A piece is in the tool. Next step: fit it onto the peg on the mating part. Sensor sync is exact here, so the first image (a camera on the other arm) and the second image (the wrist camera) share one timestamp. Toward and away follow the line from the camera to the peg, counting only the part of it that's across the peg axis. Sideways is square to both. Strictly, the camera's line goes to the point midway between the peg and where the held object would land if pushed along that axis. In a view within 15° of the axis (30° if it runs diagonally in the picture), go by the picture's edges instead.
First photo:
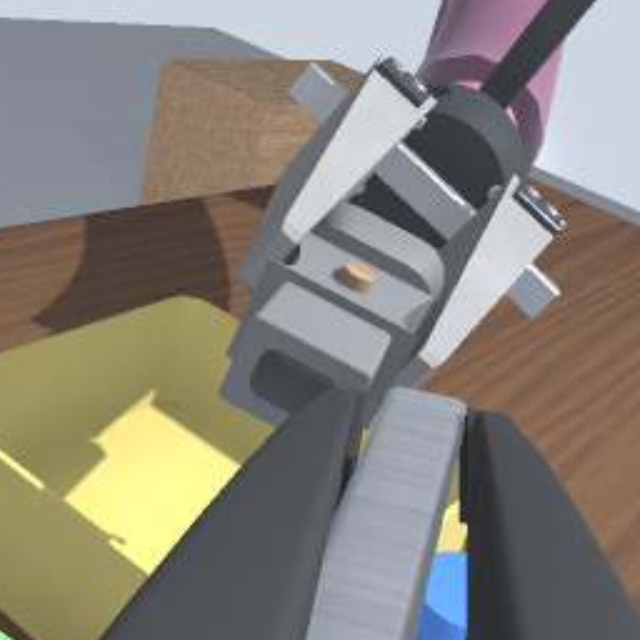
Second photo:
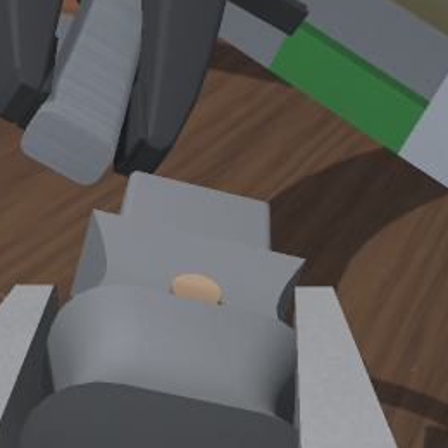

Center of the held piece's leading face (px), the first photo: (292, 387)
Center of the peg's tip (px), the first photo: (424, 416)
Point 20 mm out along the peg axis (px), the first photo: (441, 364)
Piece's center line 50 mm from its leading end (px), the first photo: (358, 286)
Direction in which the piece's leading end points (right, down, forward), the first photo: [-0.19, 0.33, -0.92]
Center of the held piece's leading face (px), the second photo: (188, 233)
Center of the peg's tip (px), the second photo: (67, 148)
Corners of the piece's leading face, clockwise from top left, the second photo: (131, 168), (272, 202), (240, 293), (105, 262)
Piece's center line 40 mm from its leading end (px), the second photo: (169, 406)
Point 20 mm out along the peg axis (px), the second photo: (44, 217)
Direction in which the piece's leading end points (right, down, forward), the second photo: [-0.05, -0.41, 0.91]
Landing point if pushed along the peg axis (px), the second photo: (189, 224)
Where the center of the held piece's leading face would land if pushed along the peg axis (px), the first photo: (288, 394)

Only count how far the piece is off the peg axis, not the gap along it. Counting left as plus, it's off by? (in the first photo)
22.4 mm

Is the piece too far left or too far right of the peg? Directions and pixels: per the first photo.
left

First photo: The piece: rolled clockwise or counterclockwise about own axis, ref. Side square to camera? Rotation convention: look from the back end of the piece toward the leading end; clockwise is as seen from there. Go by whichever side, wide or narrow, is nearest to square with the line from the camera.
Clockwise

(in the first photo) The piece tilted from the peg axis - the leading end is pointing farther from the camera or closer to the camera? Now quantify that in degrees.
0°

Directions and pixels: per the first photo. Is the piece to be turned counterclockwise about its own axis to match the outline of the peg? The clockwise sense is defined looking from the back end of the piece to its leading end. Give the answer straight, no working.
No

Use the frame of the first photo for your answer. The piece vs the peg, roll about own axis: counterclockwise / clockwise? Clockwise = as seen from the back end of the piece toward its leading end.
Counterclockwise

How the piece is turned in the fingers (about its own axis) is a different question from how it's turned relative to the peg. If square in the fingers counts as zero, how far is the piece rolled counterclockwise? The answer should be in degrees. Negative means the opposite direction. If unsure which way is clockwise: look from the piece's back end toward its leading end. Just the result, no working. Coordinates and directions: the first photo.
-16
